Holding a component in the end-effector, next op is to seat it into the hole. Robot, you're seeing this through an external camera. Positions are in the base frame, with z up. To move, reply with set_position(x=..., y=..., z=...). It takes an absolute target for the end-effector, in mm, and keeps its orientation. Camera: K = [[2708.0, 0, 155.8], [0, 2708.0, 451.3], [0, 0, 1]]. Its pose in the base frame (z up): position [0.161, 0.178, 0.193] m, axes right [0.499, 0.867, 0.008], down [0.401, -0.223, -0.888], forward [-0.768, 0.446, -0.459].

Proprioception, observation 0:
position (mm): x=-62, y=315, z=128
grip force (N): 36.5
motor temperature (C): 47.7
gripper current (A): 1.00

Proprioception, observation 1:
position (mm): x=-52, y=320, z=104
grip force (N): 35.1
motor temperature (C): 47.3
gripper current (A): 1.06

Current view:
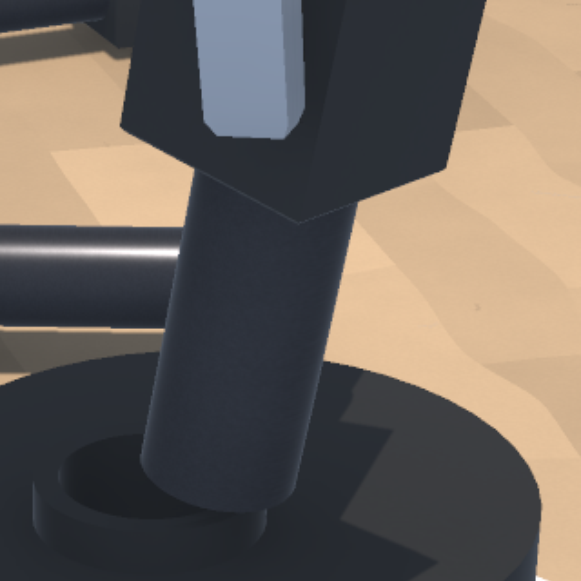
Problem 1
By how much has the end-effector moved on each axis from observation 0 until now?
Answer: x=10, y=5, z=-24

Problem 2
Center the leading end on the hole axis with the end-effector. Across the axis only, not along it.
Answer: set_position(x=-58, y=315, z=104)

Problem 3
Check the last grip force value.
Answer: 35.1 N
